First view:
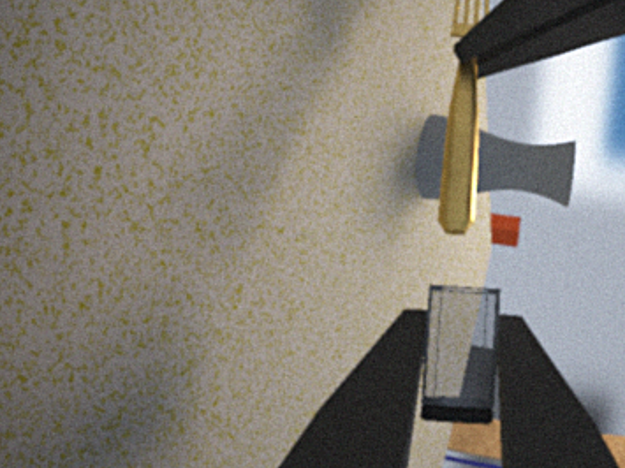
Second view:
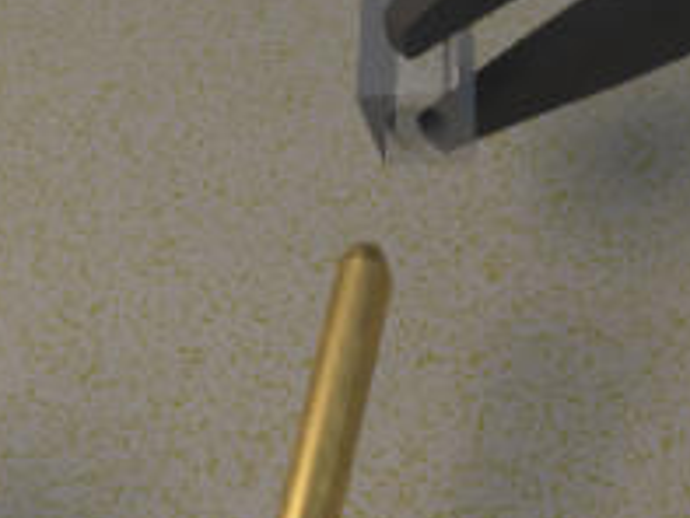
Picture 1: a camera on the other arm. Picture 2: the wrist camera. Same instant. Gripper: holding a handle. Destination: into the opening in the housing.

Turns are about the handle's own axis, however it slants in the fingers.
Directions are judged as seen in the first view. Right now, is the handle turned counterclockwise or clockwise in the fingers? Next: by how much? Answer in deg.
24 deg clockwise
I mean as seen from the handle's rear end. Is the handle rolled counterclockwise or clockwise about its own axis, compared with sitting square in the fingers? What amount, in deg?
24 deg counterclockwise
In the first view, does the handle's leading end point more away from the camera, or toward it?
toward
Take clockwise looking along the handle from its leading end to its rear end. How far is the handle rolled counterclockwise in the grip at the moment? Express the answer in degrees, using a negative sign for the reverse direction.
-24
